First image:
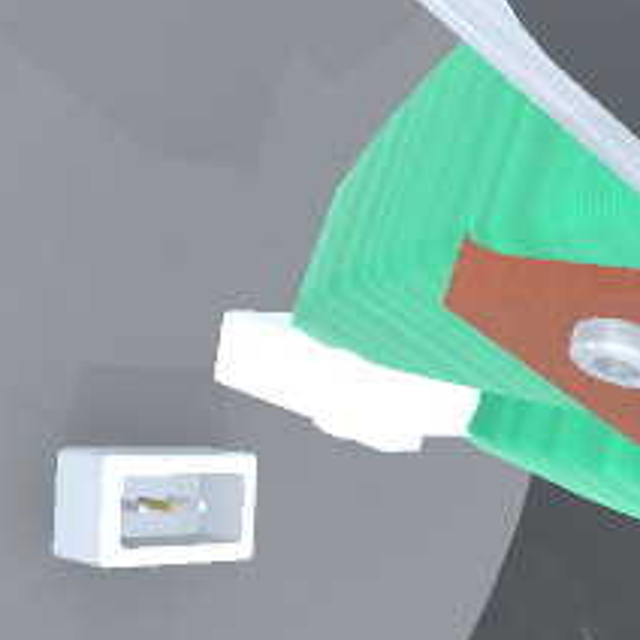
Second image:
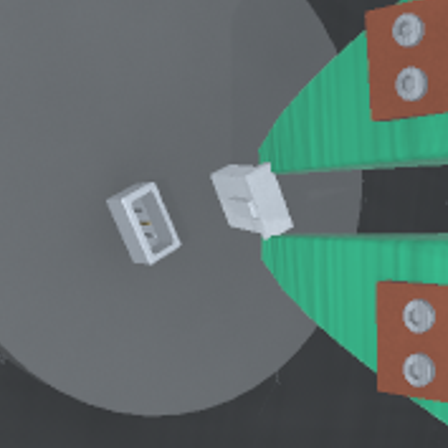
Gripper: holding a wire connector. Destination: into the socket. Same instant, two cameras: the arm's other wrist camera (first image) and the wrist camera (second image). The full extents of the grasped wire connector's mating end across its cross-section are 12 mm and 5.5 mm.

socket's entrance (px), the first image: (183, 509)
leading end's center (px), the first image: (276, 347)
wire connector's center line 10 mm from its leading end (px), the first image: (364, 377)
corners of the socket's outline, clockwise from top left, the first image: (122, 474), (245, 472), (241, 542), (118, 549)
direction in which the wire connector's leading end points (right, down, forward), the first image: [-0.67, -0.24, 0.70]
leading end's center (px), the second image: (230, 195)
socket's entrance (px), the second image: (153, 223)
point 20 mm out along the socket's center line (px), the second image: (208, 222)
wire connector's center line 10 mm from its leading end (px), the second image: (255, 199)
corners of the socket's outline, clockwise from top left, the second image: (130, 202), (152, 190), (175, 242), (153, 255)
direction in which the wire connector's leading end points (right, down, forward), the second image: [-0.51, -0.11, 0.85]
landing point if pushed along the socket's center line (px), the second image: (202, 197)
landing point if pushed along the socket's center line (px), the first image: (197, 341)
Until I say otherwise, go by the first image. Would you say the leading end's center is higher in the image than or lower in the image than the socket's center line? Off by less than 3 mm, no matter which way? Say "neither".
higher
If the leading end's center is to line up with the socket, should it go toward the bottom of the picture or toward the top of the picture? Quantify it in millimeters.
down, 13.7 mm
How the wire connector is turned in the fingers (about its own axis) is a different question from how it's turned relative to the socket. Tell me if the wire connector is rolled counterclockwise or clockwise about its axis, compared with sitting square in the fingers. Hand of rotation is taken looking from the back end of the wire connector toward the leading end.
counterclockwise
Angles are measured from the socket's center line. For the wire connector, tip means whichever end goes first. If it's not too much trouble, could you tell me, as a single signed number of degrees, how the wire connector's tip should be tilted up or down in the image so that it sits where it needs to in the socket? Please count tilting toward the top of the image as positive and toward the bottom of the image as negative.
-10°
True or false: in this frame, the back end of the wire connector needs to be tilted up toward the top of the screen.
True
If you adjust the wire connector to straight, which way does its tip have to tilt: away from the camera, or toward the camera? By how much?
Away from the camera, 4 degrees
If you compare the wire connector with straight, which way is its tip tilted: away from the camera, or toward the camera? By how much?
Toward the camera, 4 degrees
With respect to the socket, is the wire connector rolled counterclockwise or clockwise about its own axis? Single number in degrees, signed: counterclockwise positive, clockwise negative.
0
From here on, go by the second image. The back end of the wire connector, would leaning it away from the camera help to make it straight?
Yes
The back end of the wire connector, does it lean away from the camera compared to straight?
No
